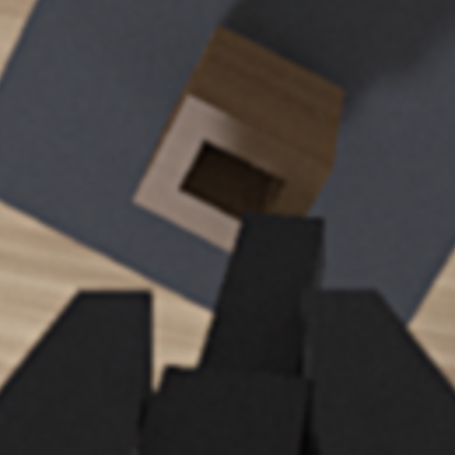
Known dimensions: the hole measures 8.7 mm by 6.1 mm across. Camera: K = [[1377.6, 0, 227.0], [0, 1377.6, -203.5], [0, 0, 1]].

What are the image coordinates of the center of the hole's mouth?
[231, 185]

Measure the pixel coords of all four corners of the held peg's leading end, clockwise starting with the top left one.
[243, 211], [325, 218], [324, 267], [243, 260]

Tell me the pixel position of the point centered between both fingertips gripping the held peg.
[227, 346]

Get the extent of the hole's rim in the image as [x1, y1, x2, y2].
[177, 138, 286, 232]

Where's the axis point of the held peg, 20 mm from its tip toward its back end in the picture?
[253, 366]

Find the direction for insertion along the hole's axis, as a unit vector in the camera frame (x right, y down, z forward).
[0.14, -0.21, 0.97]

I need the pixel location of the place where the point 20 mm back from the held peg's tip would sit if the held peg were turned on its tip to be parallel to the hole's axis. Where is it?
[258, 369]

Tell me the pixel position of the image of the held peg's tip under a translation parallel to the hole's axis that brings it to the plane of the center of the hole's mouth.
[286, 229]

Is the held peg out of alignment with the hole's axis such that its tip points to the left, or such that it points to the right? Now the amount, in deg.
1° right

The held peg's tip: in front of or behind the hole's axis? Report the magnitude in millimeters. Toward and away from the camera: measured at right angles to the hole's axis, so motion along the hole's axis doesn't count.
3 mm behind

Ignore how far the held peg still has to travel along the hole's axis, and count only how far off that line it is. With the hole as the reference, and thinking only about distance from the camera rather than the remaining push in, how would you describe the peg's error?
Further from the camera than the target

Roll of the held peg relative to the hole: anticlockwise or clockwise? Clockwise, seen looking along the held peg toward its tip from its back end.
anticlockwise

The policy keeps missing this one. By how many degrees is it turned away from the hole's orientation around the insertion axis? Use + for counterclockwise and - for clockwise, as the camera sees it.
26°

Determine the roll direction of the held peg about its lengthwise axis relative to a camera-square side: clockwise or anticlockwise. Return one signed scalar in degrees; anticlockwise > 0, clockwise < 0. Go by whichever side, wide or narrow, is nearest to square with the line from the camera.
12

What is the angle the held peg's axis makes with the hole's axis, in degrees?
1
